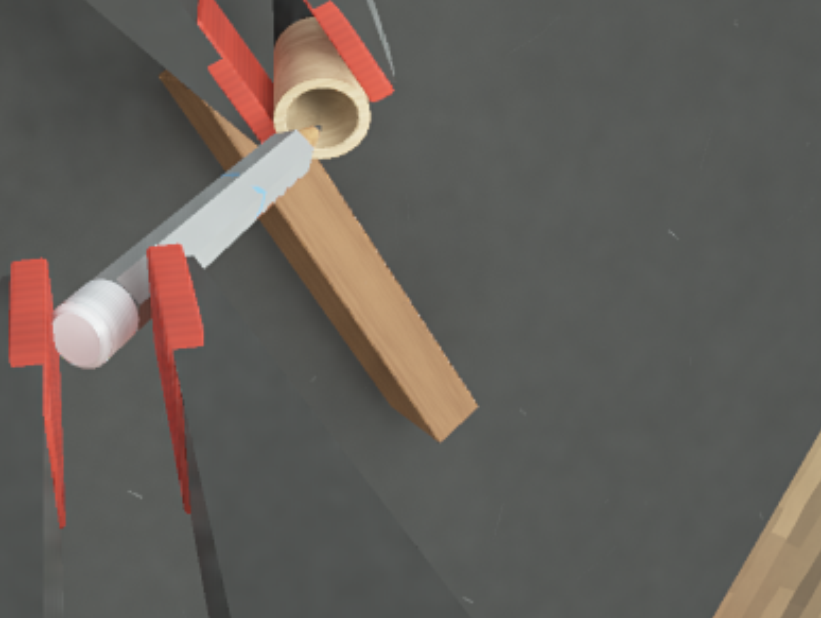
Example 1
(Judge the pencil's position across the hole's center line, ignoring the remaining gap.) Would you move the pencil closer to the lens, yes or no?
Yes
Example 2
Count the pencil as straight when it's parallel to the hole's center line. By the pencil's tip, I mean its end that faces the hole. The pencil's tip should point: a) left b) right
a
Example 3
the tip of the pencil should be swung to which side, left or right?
left
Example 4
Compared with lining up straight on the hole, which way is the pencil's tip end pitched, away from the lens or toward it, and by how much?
Away from the lens, 16°
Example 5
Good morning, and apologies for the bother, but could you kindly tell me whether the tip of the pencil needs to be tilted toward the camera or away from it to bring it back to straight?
Toward
